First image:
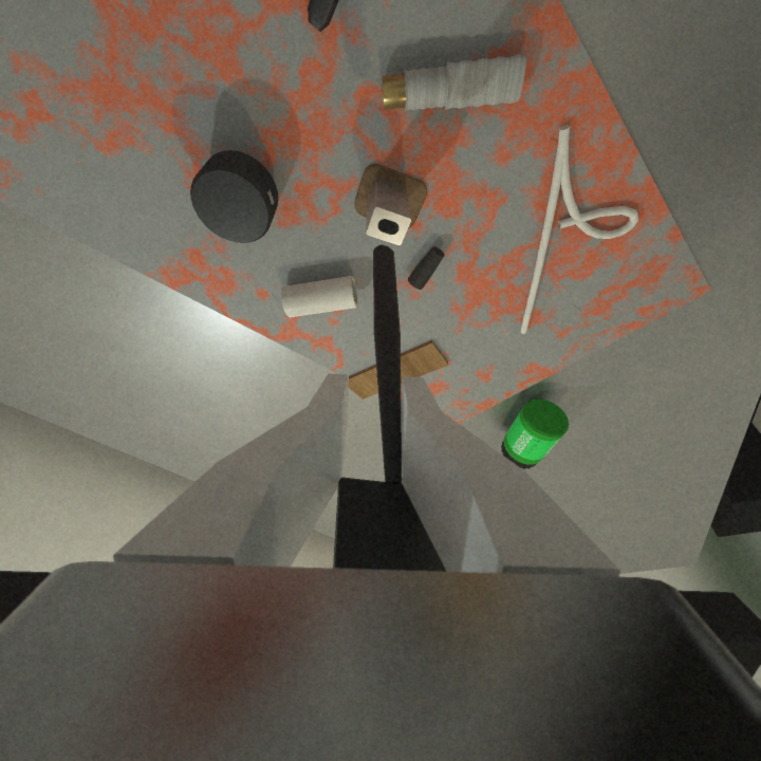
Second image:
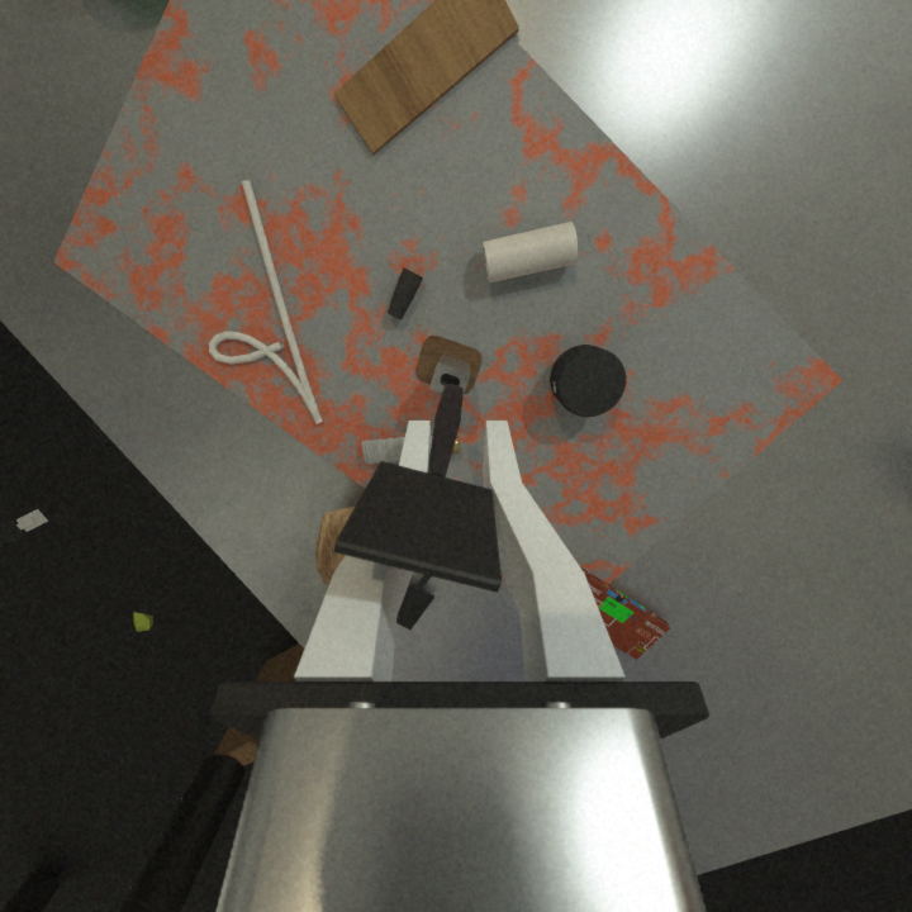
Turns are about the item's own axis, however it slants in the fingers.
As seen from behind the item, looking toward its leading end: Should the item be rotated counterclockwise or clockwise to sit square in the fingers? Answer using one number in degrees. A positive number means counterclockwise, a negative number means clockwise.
15
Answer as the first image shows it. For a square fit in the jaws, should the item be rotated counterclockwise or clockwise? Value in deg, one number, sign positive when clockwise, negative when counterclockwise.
-15
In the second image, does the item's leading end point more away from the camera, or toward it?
away
